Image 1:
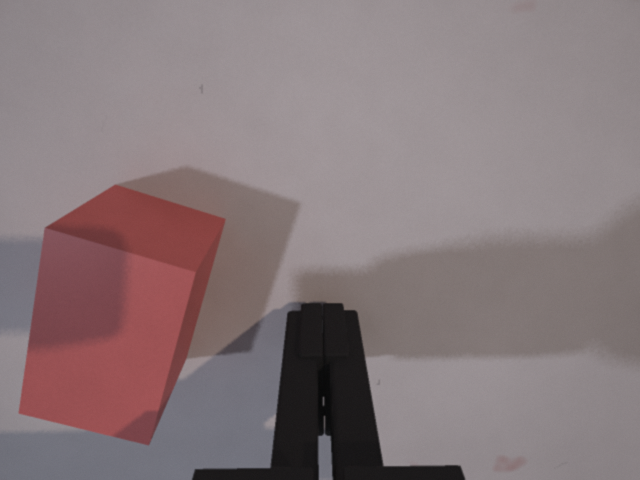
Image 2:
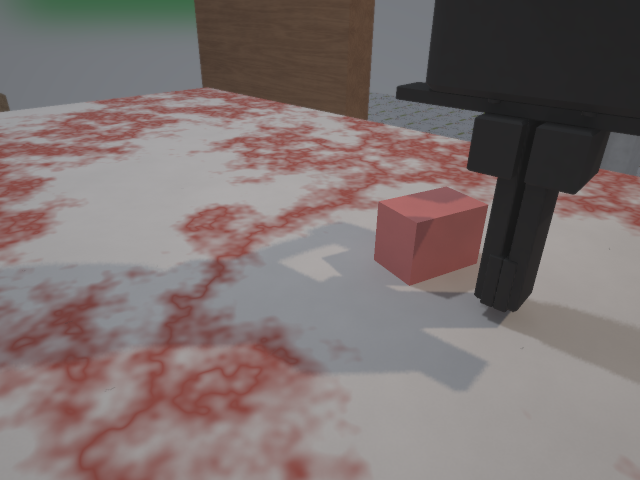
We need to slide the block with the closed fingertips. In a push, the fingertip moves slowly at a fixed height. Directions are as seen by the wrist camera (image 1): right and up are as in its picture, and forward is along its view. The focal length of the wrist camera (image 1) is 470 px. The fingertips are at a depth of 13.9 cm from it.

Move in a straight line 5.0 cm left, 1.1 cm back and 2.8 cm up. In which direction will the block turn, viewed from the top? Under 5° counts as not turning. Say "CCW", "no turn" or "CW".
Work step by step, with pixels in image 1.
The push goes from (322, 339) to (140, 246).
In image 1, it goes mostly left.
The center of mass is at (131, 307). Projected to the push's height, it's at (145, 289).
The push's line passes above the center of mass.
Pushing left, above the center of mass, turns it counterclockwise.
Answer: CCW
